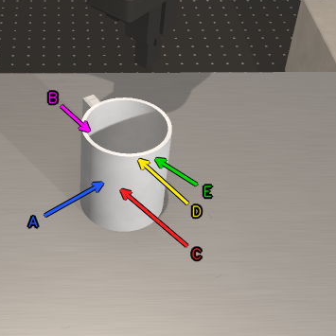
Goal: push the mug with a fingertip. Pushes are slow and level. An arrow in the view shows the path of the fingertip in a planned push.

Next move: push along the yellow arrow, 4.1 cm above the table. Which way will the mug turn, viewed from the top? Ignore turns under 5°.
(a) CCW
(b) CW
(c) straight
a
